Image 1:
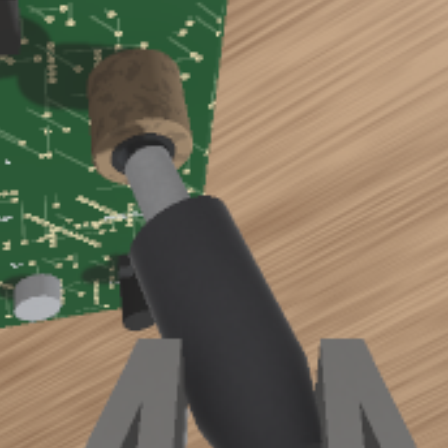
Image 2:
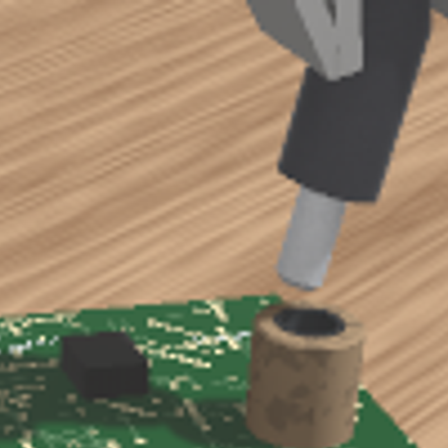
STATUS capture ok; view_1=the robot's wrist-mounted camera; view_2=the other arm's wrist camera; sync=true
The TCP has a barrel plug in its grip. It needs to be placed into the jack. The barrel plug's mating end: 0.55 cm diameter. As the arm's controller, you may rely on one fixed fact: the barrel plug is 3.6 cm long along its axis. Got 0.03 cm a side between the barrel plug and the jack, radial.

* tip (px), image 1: (143, 157)
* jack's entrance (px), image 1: (143, 154)
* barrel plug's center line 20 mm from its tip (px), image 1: (214, 308)
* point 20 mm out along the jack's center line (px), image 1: (164, 314)
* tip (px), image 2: (296, 283)
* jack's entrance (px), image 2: (309, 322)
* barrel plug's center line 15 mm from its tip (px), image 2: (338, 146)
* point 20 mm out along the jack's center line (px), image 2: (327, 137)
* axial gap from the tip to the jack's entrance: 3.0 mm
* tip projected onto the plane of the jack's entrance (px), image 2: (294, 310)
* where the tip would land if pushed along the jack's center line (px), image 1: (141, 136)

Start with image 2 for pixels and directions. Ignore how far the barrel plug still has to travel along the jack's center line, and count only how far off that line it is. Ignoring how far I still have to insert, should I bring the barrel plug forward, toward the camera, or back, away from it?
I should bring it forward.

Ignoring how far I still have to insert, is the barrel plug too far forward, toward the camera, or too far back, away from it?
It's too far back.

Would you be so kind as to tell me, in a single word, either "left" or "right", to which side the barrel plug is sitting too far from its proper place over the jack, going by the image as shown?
left

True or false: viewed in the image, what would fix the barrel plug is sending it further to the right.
True

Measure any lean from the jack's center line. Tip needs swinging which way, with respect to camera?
Away from the camera.
